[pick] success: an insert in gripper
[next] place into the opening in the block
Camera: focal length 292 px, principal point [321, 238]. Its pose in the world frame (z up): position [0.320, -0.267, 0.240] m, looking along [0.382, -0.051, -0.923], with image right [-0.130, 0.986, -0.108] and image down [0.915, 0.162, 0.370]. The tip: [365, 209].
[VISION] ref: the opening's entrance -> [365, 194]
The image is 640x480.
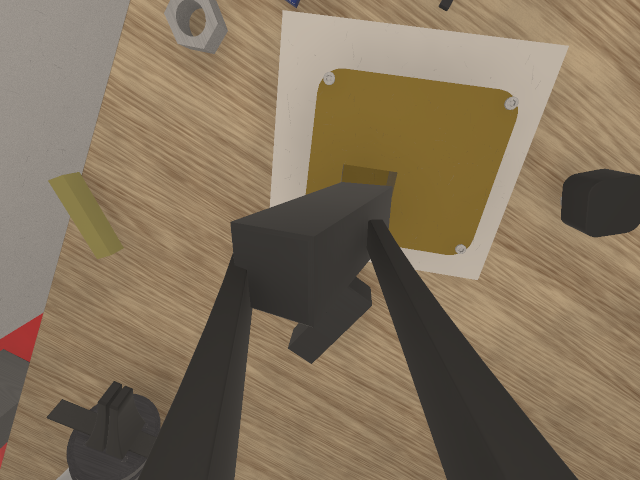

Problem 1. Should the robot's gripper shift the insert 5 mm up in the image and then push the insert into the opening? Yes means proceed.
No. Tilt the insert's tail end 19.8° right and 2.2° down in the image, pivoting on its tip. Roll it 7.5° clockwise, as seen from its tail end. Then make that move, and slide it straight in.
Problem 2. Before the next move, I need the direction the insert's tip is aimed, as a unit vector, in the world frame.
[-0.01, 0.34, -0.94]
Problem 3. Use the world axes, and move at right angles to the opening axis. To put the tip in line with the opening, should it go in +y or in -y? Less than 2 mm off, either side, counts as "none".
none
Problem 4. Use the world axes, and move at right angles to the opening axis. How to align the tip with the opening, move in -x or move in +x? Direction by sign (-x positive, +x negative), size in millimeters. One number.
5
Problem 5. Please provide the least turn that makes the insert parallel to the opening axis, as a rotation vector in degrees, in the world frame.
[-20, 0, 0]
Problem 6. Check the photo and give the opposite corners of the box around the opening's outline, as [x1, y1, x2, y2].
[335, 164, 397, 223]
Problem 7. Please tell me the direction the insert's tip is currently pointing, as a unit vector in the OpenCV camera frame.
[0.44, -0.30, 0.85]
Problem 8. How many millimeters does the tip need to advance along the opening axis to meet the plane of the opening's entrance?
Can't tell exactly from nearly end-on: about 10 to 29 mm. A look from the side would settle it.
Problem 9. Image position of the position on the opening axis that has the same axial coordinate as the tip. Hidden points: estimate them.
[366, 200]
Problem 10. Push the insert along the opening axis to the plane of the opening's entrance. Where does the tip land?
[364, 203]
